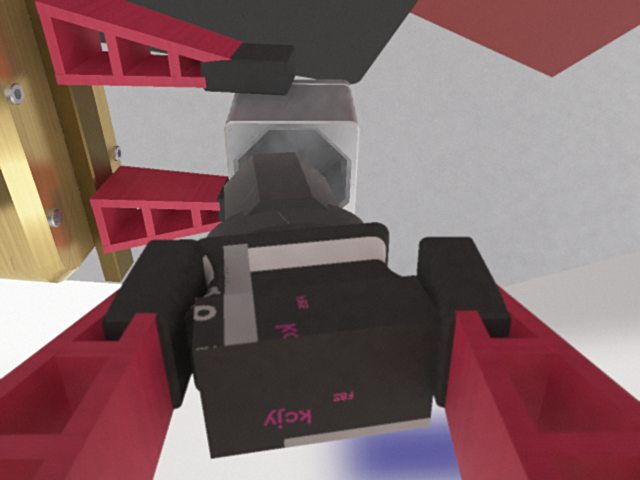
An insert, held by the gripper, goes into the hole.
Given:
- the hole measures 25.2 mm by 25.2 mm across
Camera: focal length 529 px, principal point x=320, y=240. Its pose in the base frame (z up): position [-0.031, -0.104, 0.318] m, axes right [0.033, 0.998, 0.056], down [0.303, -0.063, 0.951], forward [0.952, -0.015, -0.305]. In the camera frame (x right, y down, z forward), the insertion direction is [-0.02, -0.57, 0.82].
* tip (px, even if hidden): x=276, y=198
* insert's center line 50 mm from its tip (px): x=308, y=333
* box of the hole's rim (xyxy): [238, 131, 346, 226]
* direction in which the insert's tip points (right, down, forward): [-0.17, -0.47, 0.87]
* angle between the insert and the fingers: 10°
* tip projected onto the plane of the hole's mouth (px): x=276, y=189

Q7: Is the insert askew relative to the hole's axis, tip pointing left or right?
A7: left

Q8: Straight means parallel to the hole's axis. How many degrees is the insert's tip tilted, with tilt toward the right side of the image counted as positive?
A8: -8°

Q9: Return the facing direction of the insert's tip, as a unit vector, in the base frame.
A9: [0.68, -0.15, -0.72]

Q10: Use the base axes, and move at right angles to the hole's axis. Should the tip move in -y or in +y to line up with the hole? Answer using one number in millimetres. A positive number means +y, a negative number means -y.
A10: +4

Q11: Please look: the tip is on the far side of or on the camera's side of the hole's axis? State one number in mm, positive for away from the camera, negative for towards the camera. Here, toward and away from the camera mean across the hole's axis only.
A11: +2

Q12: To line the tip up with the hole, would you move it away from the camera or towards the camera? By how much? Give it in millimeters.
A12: towards, 2 mm

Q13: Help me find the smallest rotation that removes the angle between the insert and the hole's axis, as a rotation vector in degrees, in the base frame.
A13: [7, 6, 5]

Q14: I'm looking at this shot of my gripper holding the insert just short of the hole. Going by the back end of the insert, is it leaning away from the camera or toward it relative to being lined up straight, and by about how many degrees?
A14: Toward the camera, 7°
